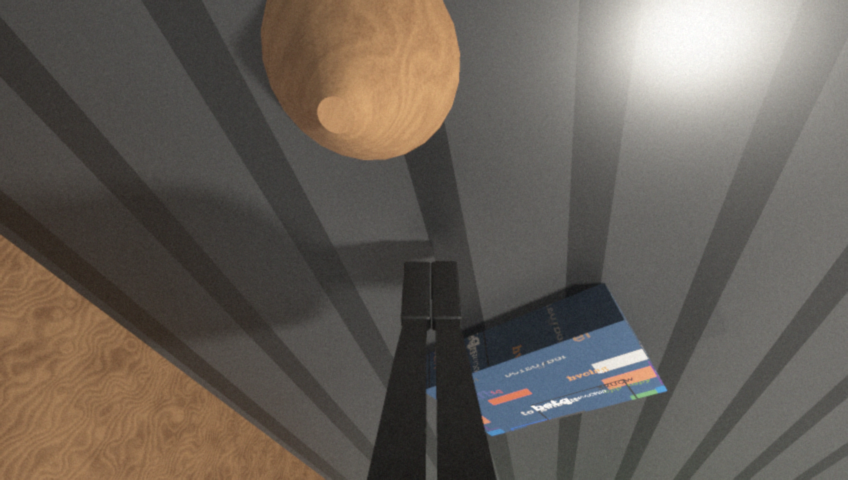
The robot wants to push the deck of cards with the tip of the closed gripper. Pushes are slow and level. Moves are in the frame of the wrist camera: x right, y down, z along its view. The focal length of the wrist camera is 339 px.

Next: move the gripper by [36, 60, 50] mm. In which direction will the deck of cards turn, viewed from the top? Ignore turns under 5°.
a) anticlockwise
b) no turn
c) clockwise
a

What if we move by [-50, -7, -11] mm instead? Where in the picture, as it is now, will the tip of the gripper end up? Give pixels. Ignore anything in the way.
[286, 249]

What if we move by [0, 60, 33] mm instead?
[429, 388]

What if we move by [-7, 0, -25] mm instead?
[410, 275]

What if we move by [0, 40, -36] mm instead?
[433, 428]

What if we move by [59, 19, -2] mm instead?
[591, 318]
